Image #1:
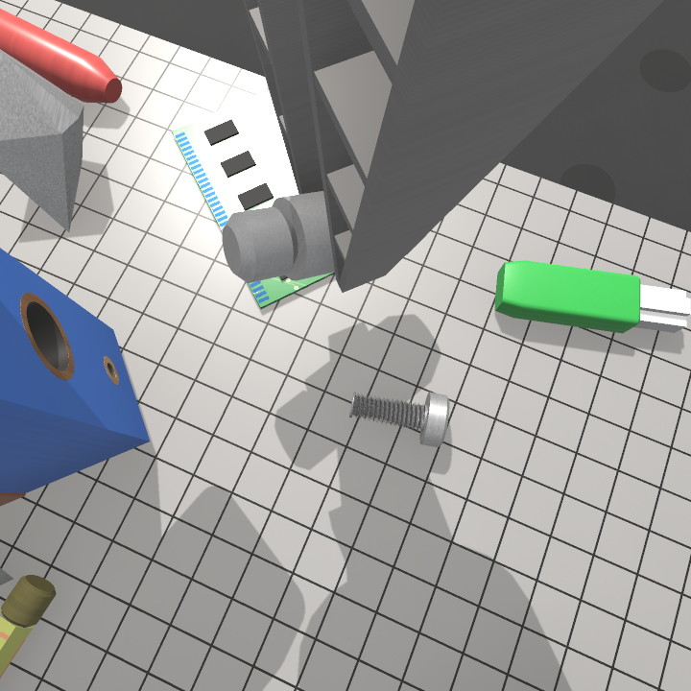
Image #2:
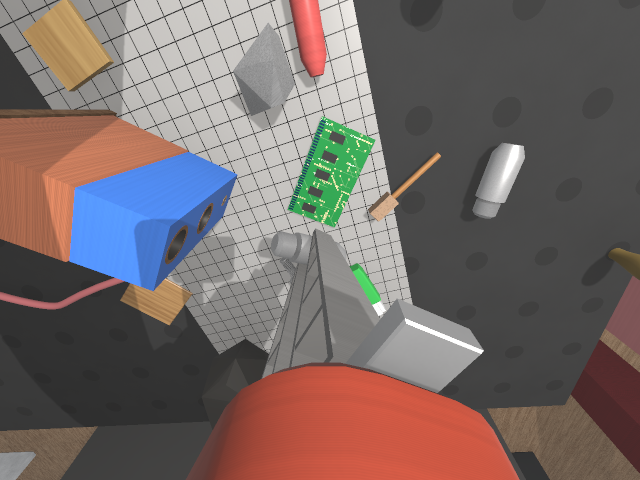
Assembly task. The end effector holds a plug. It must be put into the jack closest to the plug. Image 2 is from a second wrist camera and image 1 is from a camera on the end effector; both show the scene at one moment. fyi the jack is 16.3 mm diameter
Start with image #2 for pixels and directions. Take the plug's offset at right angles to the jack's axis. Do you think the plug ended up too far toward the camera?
Yes

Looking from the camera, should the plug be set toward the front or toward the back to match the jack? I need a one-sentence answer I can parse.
It should be set toward the back.

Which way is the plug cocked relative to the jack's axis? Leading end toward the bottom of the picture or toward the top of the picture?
Down

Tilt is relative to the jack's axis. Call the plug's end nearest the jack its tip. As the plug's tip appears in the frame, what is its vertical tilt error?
Tip tilted down

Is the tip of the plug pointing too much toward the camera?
Yes

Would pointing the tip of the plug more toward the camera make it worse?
Yes

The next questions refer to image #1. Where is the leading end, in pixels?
[231, 250]

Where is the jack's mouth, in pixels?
[48, 336]

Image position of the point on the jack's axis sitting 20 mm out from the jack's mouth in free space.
[137, 302]

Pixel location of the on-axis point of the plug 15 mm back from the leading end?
[290, 239]

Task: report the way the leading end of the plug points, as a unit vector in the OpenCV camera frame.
[-0.85, 0.25, -0.46]

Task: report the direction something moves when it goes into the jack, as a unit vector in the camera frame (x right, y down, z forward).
[-0.92, 0.38, -0.11]

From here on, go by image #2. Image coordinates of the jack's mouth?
[205, 218]

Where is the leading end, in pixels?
[274, 242]

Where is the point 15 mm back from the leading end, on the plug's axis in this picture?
[295, 247]

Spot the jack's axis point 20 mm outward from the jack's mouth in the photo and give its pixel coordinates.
[237, 231]

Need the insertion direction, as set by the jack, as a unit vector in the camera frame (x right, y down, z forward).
[-0.90, -0.40, -0.19]

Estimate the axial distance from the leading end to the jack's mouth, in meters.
0.0434

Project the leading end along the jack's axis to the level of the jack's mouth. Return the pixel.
[206, 213]

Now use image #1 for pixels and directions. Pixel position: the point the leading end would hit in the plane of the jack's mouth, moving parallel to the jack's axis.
[44, 322]

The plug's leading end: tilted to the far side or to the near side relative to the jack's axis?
Near side

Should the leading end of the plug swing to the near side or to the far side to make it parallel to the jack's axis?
Far side
